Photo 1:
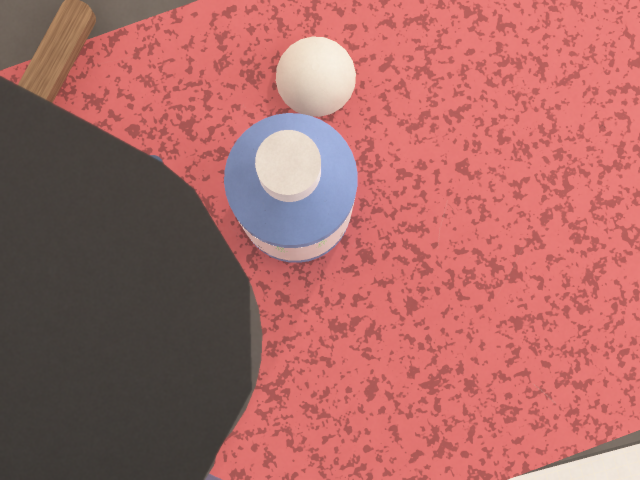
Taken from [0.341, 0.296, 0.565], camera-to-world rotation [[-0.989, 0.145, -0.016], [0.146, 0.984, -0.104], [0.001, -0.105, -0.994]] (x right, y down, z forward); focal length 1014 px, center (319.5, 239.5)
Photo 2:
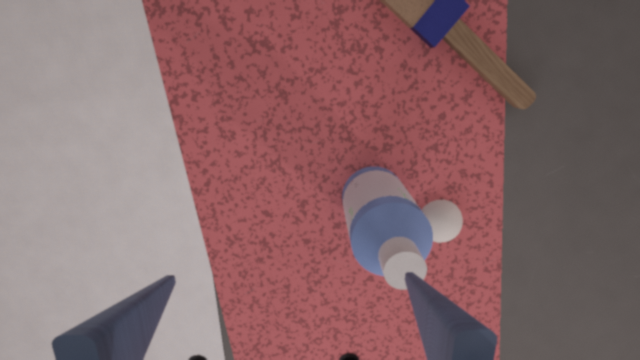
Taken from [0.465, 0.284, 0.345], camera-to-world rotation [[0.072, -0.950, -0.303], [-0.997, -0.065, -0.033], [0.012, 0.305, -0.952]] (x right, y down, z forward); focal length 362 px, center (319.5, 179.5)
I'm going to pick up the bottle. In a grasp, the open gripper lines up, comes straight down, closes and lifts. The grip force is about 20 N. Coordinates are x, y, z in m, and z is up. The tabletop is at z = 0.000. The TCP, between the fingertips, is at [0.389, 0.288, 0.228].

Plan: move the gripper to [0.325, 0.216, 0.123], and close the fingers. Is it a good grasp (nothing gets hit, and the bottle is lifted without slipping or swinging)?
No

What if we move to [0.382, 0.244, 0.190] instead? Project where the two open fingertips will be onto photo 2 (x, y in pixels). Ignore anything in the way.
[297, 253] and [473, 251]

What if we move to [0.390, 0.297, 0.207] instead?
[171, 249] and [371, 247]

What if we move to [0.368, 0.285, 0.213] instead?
[196, 302] and [395, 300]

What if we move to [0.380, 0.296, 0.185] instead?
[191, 245] and [364, 243]

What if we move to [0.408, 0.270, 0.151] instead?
[256, 174] and [408, 173]

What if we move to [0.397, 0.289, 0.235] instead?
[162, 272] and [408, 269]

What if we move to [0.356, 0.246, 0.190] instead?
[291, 300] and [460, 297]
